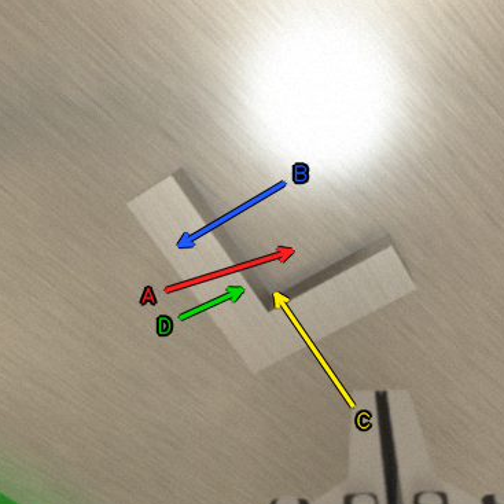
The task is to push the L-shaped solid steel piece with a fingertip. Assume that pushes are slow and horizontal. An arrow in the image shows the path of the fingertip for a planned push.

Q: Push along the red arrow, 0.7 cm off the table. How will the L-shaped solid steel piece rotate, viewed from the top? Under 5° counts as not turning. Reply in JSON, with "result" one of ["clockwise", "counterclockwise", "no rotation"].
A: {"result": "clockwise"}
